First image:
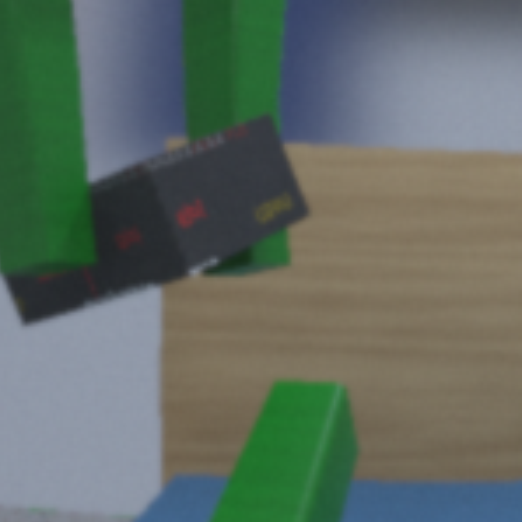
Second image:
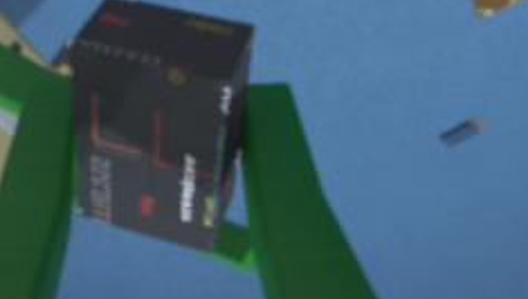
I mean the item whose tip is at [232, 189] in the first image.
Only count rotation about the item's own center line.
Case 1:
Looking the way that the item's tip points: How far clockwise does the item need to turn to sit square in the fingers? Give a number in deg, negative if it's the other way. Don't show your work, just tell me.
-20

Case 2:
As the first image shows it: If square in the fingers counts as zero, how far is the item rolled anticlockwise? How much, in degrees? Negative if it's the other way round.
20

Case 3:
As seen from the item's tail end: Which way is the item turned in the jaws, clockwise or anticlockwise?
Clockwise
